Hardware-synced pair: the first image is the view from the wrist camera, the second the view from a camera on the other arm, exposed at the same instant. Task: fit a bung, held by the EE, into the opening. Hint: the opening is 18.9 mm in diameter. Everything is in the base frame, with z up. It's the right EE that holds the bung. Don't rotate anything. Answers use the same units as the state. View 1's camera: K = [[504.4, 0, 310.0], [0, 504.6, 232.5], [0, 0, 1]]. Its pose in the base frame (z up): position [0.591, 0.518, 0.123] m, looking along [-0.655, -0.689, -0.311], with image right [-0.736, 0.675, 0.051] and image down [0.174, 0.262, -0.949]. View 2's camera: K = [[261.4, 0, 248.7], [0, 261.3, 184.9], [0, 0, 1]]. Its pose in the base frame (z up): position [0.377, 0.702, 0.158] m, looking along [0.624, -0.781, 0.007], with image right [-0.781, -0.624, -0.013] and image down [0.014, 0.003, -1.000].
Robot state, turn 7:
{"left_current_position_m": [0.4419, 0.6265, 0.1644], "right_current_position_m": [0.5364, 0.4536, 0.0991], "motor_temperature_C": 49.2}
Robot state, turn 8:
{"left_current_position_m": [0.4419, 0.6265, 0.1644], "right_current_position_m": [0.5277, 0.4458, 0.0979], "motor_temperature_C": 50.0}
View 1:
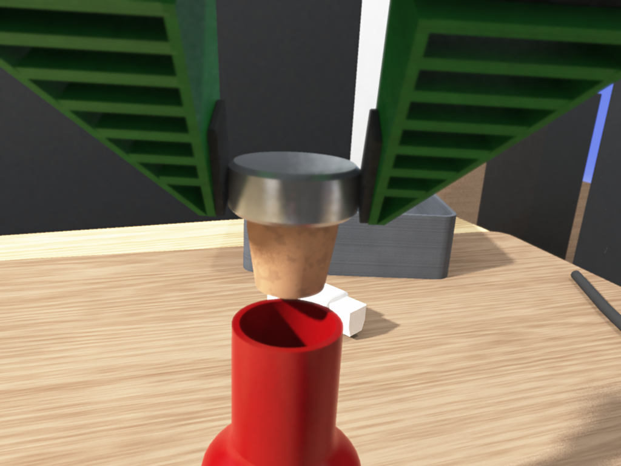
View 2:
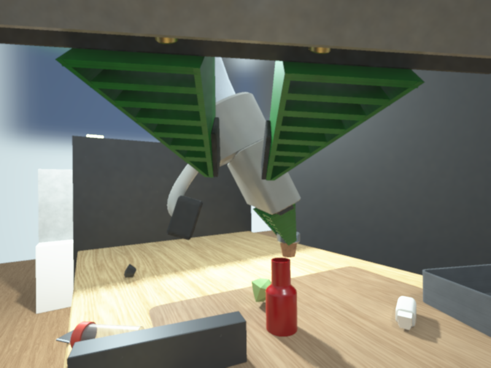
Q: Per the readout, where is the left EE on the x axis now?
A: 0.4419
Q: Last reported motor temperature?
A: 50.0 C
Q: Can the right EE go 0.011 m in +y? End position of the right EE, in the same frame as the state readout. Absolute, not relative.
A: [0.5277, 0.4568, 0.0979]
